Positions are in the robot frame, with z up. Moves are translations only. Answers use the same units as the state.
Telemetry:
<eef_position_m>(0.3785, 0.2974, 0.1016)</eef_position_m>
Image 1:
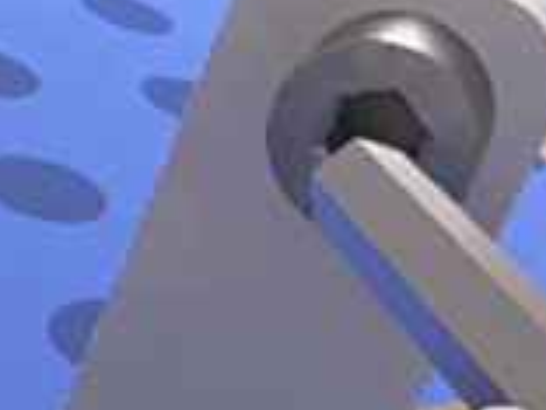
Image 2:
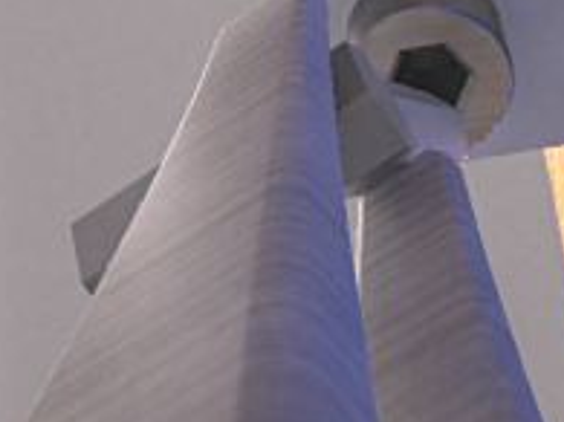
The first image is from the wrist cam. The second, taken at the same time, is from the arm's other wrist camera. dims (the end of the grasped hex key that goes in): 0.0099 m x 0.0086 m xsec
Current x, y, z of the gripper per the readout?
(0.3785, 0.2974, 0.1016)
